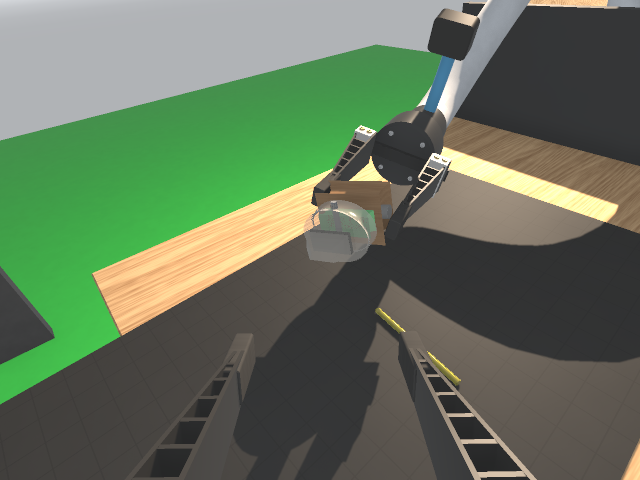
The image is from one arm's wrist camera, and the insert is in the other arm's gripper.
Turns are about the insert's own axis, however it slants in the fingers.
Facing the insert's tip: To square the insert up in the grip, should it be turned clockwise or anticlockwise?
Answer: Clockwise
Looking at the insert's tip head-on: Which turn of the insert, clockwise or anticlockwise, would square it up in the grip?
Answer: Clockwise
